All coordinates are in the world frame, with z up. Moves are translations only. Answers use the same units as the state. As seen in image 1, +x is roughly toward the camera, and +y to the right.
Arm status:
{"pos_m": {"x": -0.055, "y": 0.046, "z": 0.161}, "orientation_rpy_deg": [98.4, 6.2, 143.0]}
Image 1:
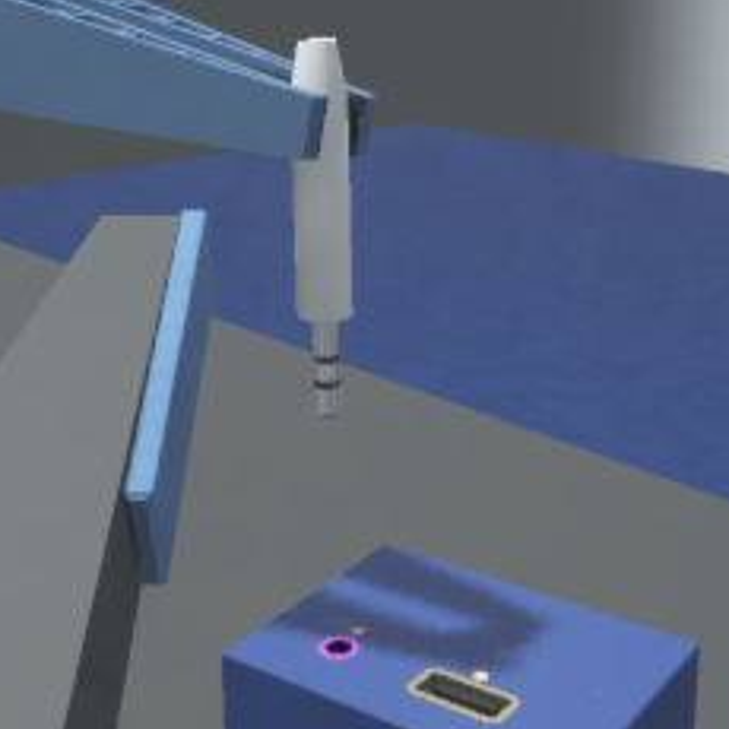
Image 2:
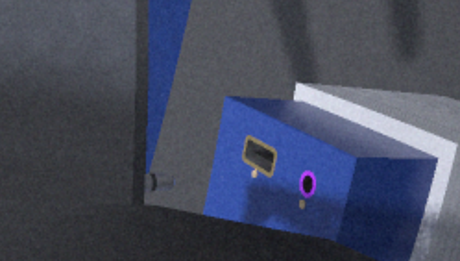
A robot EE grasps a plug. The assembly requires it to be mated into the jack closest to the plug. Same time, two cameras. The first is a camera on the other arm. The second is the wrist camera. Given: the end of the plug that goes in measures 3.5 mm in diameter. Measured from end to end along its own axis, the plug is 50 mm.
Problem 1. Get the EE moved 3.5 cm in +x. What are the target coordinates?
{"x": -0.020, "y": 0.046, "z": 0.161}
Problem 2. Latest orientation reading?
[98.4, 6.2, 143.0]
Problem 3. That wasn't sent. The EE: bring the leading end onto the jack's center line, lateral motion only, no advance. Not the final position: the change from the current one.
{"x": 0.000, "y": 0.001, "z": 0.000}
